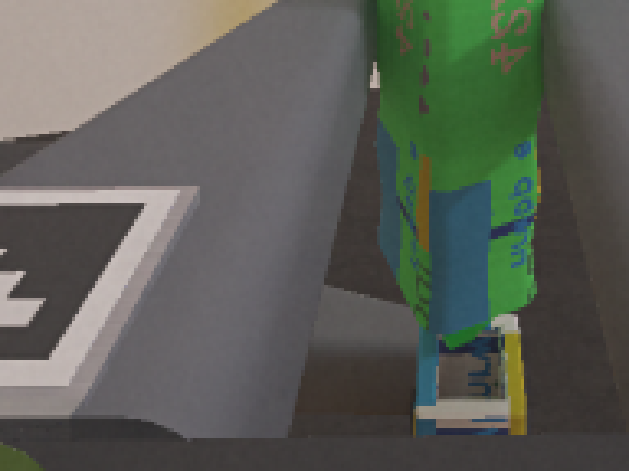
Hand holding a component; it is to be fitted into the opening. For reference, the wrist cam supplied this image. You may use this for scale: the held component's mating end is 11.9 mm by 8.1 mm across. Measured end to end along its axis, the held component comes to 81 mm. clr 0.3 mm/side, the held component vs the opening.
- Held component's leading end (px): (452,332)
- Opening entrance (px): (469,359)
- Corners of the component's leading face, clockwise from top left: (435,323), (456,315), (471,341), (449,349)
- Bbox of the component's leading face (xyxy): [435, 315, 471, 349]
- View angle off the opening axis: 48°
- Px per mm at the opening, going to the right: 7.4
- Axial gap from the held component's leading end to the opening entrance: 1.2 mm
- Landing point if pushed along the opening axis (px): (452,339)
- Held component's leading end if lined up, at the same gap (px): (469,351)
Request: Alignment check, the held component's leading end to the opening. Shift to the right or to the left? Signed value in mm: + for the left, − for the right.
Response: -2.3
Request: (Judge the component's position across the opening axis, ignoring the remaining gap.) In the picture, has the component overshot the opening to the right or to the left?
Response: It has overshot to the left.
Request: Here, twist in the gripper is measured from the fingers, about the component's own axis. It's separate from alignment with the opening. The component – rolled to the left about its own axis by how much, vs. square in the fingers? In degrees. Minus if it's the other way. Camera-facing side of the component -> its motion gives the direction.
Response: -24
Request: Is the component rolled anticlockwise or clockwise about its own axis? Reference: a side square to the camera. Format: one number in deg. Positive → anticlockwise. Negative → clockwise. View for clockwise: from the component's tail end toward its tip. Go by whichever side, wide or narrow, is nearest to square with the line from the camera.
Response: 25
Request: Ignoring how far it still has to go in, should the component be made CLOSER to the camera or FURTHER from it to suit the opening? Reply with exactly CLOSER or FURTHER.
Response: CLOSER
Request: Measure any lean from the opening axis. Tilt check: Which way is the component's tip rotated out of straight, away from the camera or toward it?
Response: The tip is rotated 6° away from the camera.
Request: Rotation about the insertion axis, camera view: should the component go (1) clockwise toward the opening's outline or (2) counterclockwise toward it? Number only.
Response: 1
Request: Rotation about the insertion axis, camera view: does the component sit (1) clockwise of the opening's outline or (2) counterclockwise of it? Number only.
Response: 2
